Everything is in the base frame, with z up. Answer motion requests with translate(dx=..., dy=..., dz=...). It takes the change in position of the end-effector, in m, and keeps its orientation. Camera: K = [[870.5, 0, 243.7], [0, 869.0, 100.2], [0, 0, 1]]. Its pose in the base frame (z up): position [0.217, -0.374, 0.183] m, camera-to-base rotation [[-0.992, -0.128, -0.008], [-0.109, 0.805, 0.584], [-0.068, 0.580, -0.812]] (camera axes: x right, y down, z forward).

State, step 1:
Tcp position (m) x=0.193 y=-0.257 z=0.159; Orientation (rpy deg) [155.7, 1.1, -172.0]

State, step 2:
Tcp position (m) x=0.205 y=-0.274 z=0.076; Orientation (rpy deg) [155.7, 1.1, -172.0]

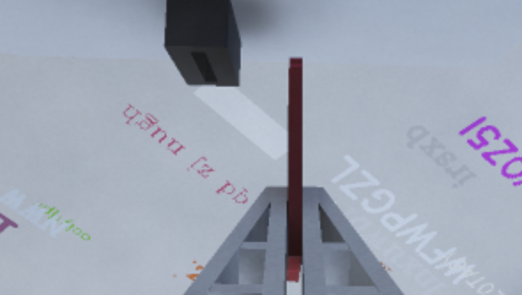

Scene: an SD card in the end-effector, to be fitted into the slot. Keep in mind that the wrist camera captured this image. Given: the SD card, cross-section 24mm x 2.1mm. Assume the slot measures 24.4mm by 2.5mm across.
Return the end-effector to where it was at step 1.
translate(dx=-0.012, dy=0.017, dz=0.083)

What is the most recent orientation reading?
[155.7, 1.1, -172.0]
